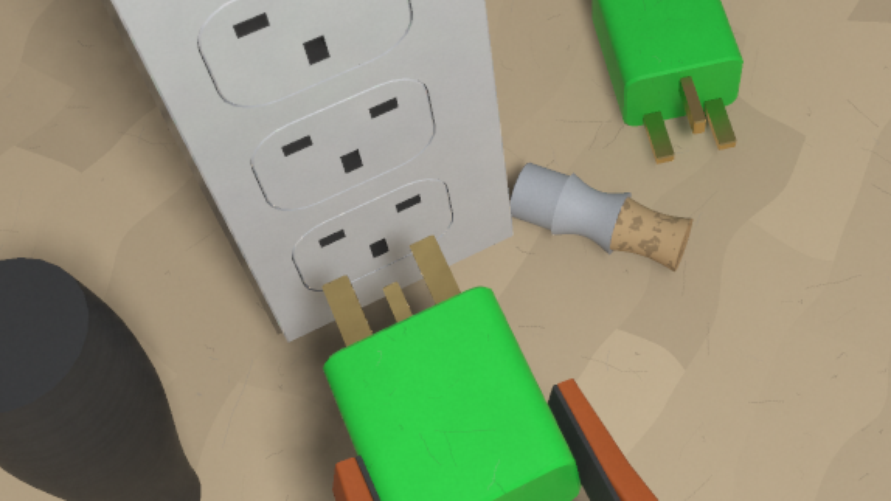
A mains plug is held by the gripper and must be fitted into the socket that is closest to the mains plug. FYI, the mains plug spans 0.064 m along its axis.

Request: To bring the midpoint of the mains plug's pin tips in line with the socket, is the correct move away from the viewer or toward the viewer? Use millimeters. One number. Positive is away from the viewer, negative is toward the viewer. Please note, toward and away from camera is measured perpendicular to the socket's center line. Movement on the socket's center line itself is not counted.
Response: -15.2
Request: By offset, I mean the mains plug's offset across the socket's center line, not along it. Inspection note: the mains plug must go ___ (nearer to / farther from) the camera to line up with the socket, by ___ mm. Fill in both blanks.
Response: Nearer to, 15.2 mm
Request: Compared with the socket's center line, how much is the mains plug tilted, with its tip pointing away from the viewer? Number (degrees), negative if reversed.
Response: 0
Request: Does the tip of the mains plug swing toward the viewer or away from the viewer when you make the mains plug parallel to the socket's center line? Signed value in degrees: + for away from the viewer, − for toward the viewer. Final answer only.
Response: 0
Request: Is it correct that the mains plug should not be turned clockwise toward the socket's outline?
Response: No
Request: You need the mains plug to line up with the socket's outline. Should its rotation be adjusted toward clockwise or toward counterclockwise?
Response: It should be adjusted toward clockwise.
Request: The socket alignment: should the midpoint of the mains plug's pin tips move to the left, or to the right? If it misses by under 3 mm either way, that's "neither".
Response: Right
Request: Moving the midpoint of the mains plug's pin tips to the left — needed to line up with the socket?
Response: No
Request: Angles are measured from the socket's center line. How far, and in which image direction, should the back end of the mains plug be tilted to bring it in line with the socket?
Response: 2° to the right
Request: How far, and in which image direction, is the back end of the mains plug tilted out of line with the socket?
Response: 2° to the left
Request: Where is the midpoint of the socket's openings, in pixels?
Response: (347,146)
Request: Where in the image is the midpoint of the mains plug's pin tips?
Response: (386,277)
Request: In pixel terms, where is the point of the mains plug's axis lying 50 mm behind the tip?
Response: (468,463)
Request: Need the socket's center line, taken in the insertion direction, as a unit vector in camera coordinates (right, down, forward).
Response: [-0.47, -0.74, 0.47]
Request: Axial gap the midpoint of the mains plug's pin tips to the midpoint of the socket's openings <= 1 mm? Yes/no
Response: No
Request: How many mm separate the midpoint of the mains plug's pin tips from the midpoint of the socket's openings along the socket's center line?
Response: 28.9 mm
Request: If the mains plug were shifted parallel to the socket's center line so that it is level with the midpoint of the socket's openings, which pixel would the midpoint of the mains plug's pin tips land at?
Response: (340,184)
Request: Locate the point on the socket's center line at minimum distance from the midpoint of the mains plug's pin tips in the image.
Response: (395,242)
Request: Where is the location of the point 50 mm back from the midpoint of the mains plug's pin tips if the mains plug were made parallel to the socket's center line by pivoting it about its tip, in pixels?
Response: (475,459)
